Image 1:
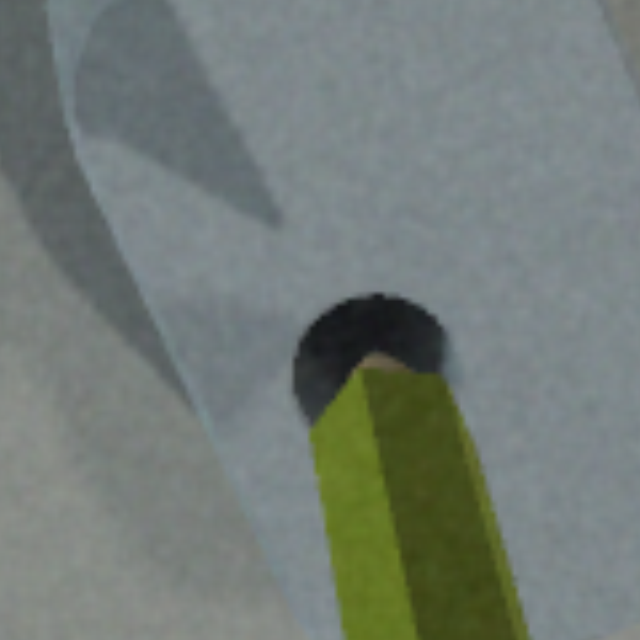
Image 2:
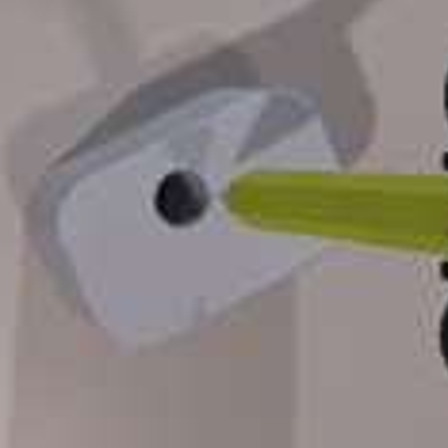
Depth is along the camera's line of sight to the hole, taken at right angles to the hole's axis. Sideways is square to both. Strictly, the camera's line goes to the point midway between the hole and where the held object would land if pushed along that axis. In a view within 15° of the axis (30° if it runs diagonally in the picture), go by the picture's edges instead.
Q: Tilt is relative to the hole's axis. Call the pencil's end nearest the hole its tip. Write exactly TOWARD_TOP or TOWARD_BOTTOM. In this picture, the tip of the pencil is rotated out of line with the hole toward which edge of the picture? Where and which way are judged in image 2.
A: TOWARD_BOTTOM

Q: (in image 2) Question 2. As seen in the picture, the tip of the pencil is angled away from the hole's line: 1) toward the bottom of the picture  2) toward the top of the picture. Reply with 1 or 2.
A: 1

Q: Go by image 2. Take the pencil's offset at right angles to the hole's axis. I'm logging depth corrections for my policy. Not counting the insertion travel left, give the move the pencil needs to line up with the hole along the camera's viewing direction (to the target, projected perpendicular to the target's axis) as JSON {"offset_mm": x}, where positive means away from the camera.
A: {"offset_mm": -4}

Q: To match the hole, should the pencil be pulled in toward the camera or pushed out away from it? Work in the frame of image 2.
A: Pulled in

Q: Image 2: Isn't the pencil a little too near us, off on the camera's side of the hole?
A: No

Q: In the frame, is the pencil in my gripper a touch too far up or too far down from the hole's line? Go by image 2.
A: up
